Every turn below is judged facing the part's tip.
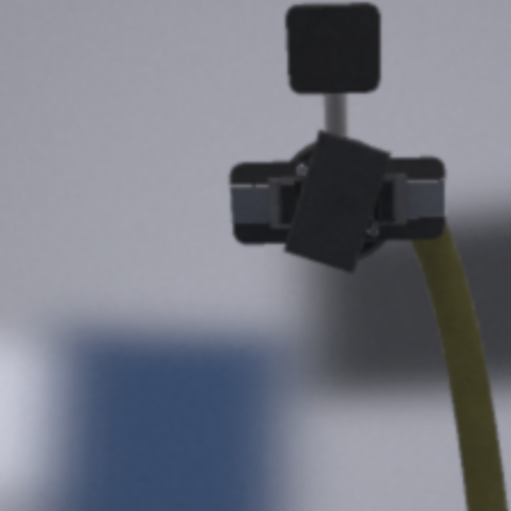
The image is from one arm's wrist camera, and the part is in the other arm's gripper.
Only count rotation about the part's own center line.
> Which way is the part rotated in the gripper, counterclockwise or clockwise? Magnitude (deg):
19.0° clockwise
